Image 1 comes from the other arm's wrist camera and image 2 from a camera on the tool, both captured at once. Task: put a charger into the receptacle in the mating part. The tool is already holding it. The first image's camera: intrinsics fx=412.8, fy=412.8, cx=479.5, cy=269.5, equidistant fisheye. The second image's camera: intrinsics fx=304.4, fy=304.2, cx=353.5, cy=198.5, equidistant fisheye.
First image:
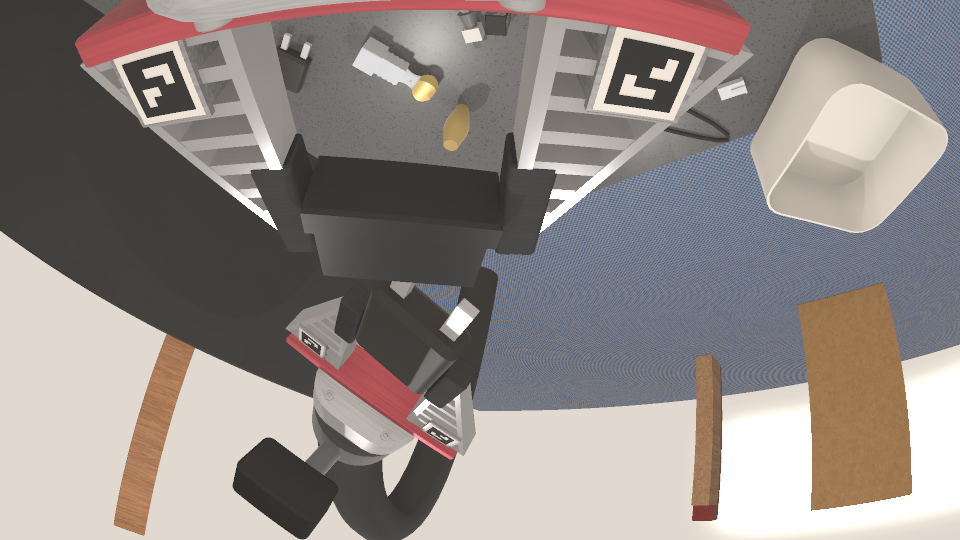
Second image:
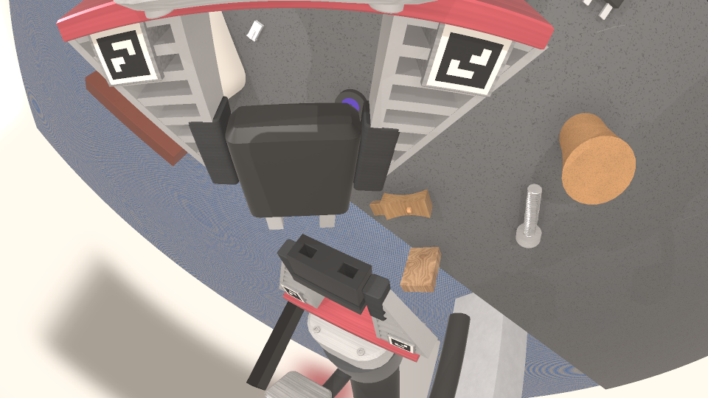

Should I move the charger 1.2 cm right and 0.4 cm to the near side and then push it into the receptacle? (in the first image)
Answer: Not yet. That move goes the wrong way. Tilt the charger's rear end 12 deg right and 3 deg to the far side, pivoting on its tip. Roll it 36 deg clockwise, as seen from its rear end. Move the charger 1.2 cm left and 0.4 cm to the near side. Then guide it straight in.

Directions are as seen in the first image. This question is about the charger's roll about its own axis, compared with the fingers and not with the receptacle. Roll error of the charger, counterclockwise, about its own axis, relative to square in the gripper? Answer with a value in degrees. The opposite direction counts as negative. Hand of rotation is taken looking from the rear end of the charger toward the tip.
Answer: 6
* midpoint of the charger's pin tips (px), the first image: [441, 284]
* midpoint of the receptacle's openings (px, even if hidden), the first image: [400, 259]
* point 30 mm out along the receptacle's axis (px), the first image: [397, 310]
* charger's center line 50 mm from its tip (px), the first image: [402, 347]
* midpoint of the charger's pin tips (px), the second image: [301, 225]
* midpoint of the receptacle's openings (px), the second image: [327, 260]
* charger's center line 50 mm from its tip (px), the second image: [294, 146]
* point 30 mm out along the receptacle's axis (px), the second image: [316, 221]
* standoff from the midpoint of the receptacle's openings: 1.6 cm
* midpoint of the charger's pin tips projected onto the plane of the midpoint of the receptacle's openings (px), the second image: [308, 244]
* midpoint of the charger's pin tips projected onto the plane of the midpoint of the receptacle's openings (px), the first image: [448, 254]

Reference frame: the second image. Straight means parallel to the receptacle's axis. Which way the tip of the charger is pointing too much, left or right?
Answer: It points too much to the left.
